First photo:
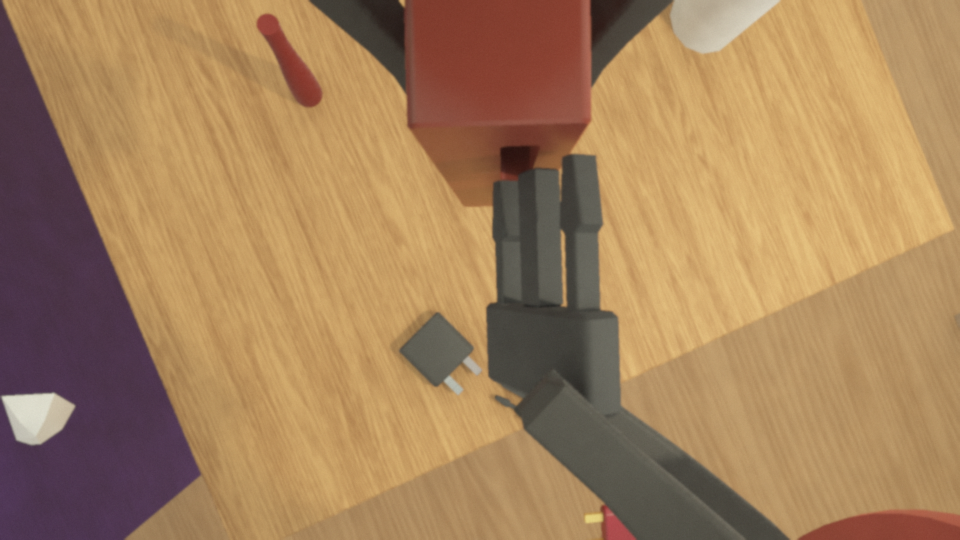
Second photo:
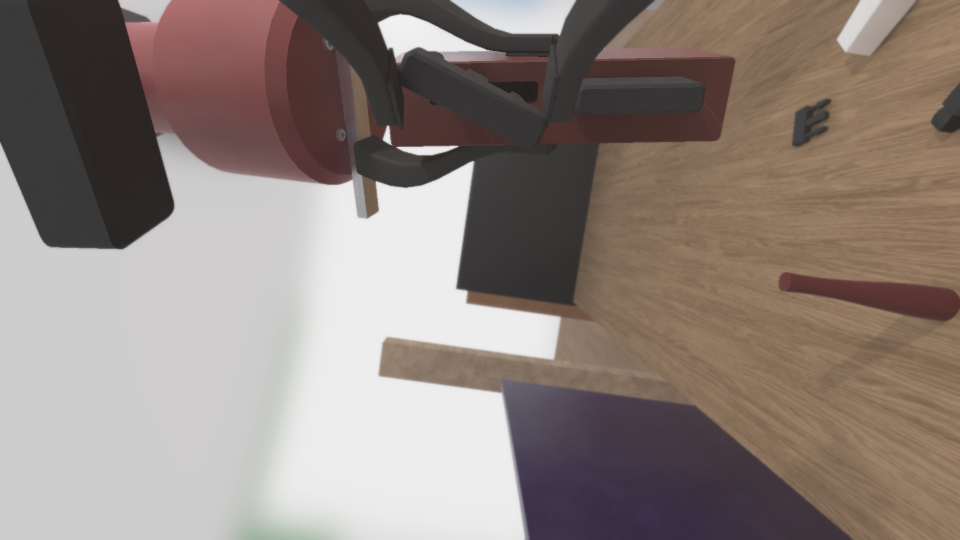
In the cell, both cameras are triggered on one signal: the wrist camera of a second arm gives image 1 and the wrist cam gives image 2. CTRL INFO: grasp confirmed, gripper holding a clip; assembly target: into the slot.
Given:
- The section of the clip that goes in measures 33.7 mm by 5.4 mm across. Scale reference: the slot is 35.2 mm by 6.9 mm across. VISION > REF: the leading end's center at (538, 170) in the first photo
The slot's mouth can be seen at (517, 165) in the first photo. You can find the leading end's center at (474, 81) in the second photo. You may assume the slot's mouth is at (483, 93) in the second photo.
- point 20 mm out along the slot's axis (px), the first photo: (519, 263)
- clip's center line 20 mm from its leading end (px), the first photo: (541, 272)
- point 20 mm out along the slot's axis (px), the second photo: (485, 103)
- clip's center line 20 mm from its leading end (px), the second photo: (473, 89)
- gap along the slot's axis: 2 mm
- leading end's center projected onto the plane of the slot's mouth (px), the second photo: (474, 80)
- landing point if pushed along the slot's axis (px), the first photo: (537, 161)

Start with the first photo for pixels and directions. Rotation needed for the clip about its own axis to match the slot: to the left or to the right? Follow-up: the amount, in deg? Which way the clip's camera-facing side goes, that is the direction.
27.1 deg left

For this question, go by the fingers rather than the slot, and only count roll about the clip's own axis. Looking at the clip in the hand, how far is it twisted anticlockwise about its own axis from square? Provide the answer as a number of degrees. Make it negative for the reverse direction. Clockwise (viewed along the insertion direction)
-27.1

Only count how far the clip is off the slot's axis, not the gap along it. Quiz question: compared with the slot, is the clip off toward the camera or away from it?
Toward it

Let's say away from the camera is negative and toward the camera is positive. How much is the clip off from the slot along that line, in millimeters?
+3 mm

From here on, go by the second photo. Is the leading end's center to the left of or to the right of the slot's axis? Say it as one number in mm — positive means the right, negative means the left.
-3

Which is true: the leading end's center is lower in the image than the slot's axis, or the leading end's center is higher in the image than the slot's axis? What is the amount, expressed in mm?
4 mm higher

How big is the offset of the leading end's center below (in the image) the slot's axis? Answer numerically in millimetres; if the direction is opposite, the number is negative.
-4
